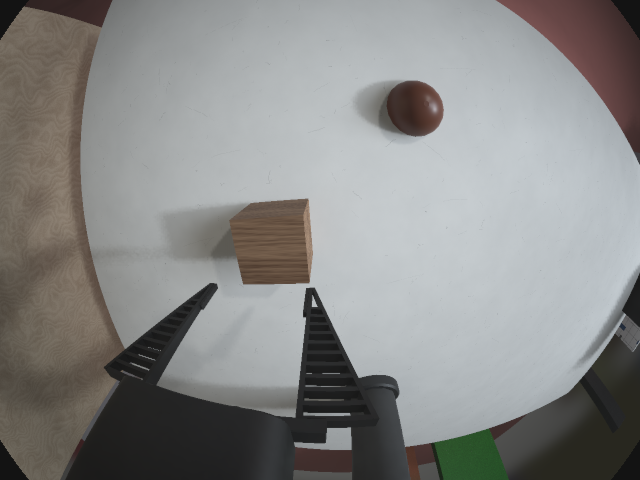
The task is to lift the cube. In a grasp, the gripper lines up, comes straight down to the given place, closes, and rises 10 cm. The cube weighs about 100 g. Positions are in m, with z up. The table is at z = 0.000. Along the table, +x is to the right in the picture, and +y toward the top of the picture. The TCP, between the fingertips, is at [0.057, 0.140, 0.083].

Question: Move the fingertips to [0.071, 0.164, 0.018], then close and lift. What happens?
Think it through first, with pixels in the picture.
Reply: Open fingertips: [255, 223] and [326, 223]
Their height above the table: 0.018 m
Way in: a finger hits the cube at [241, 236].
Answer: A finger hits the cube on the way in.
